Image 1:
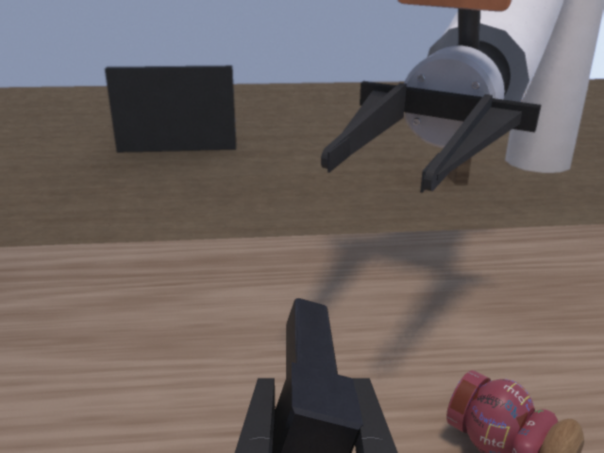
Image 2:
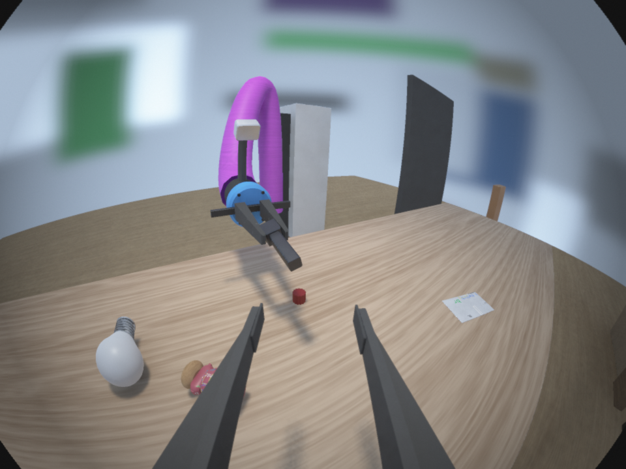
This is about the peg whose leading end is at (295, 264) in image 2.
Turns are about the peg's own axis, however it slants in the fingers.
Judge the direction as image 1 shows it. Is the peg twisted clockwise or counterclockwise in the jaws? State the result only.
clockwise
